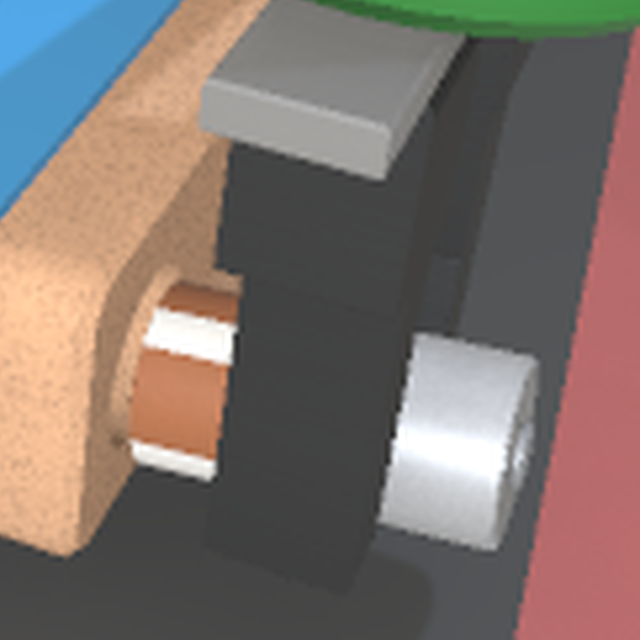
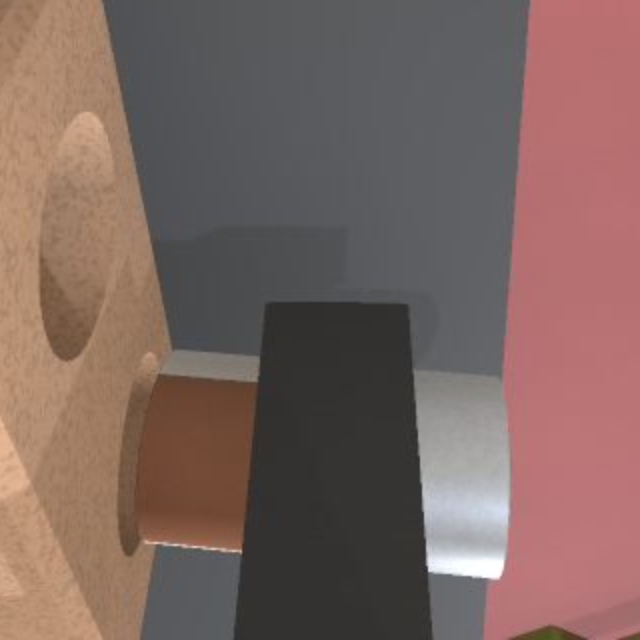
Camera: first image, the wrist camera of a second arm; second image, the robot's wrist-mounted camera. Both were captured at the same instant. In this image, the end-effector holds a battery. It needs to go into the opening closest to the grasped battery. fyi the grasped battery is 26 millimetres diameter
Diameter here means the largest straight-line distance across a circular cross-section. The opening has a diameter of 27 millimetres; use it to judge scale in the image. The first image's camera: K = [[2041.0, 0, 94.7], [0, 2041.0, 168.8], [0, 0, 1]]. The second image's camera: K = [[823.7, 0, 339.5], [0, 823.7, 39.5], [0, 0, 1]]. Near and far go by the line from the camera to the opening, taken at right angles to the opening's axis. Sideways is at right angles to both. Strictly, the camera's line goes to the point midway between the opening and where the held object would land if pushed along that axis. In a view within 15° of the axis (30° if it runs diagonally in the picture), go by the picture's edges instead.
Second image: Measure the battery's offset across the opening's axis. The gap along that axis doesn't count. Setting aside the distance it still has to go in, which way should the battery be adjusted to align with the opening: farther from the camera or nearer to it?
Nearer

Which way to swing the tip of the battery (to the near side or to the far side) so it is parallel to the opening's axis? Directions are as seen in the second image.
near side

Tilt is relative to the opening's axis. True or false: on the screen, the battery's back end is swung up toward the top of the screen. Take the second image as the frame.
False

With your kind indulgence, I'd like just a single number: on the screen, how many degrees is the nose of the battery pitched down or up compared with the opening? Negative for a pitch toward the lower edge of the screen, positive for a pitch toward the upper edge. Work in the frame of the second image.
+4.2°
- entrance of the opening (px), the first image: (146, 354)
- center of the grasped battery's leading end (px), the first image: (160, 370)
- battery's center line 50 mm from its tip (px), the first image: (516, 454)
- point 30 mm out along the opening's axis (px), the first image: (351, 418)
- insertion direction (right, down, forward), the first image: [-0.92, -0.27, 0.28]
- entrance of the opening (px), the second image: (141, 449)
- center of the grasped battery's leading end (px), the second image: (161, 441)
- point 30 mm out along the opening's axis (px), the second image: (344, 451)
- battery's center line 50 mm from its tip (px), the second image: (498, 472)
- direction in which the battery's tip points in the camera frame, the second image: [-1.00, -0.06, 0.08]
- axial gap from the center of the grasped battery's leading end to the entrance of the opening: 3 mm
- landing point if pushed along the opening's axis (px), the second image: (144, 441)
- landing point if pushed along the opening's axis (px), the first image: (143, 365)
